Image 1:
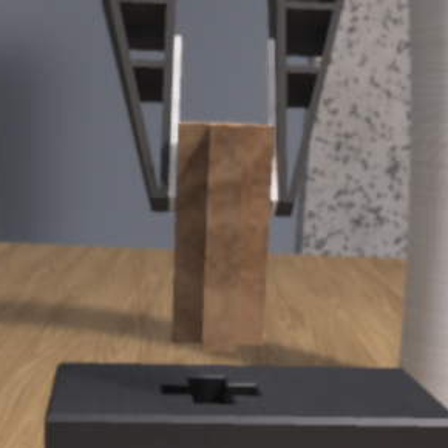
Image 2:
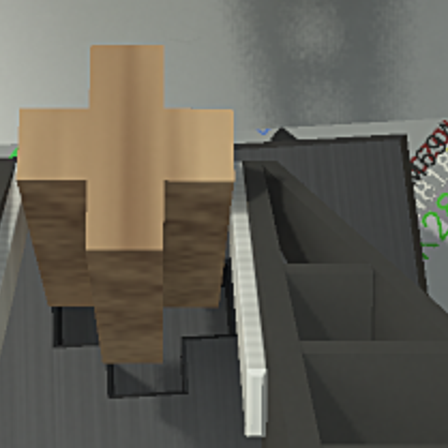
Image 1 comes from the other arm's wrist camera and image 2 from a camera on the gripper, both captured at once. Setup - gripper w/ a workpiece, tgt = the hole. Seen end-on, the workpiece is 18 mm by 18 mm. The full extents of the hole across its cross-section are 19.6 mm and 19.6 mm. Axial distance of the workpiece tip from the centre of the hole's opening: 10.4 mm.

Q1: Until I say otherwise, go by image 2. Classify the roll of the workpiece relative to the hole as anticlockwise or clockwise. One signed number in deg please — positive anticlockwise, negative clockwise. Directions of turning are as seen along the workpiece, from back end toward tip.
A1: -4

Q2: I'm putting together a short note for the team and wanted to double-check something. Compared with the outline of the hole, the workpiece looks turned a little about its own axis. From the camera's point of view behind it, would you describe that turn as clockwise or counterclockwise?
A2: Clockwise

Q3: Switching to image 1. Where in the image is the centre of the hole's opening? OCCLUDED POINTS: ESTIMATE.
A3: (209, 388)

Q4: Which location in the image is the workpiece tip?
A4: (216, 339)

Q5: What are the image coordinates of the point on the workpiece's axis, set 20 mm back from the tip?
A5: (220, 240)

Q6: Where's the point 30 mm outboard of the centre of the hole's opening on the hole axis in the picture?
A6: (216, 242)

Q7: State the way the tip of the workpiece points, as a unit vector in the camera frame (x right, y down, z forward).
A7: [-0.03, 0.96, 0.28]

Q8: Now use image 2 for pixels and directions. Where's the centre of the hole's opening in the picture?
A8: (143, 302)

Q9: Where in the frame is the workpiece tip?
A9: (133, 277)

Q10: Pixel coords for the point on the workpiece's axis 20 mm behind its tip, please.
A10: (130, 222)

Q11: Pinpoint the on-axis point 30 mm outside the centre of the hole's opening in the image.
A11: (138, 228)

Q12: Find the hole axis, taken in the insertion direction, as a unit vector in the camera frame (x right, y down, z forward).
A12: [0.00, 0.45, 0.89]

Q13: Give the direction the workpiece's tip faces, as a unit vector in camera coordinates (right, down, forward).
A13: [-0.01, 0.46, 0.89]

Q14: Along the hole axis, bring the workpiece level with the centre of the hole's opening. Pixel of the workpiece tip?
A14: (135, 300)

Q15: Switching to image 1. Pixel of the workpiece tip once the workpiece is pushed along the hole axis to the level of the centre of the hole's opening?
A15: (213, 389)
